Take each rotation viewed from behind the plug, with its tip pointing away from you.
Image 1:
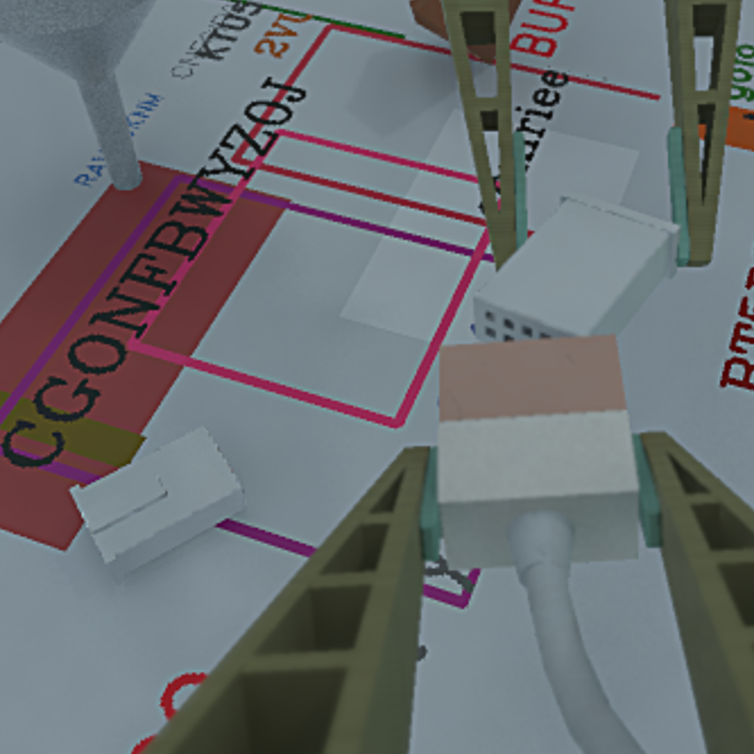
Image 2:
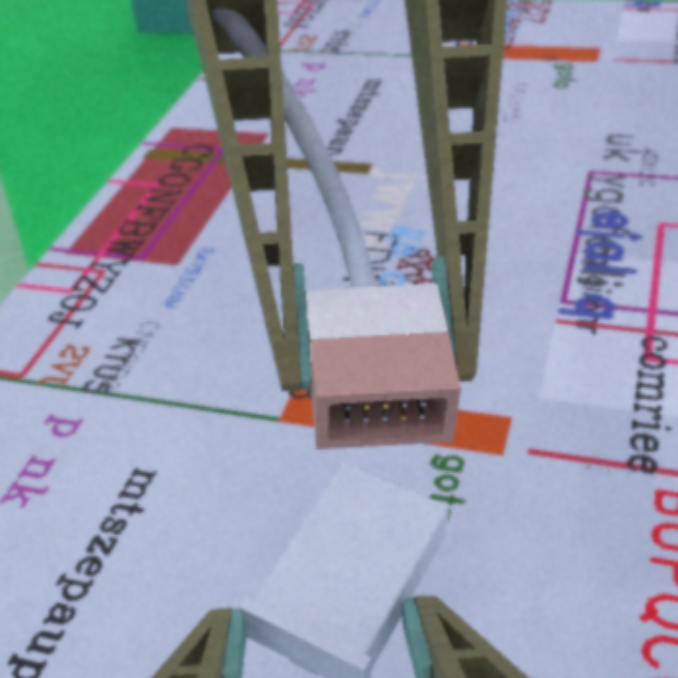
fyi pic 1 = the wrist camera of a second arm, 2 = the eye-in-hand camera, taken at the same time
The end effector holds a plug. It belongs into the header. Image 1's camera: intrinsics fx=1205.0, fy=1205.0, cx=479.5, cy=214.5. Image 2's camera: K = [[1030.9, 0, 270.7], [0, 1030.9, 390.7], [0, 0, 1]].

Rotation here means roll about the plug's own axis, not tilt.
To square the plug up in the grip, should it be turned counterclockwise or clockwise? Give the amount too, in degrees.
0°
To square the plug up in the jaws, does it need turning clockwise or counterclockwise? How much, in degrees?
0°
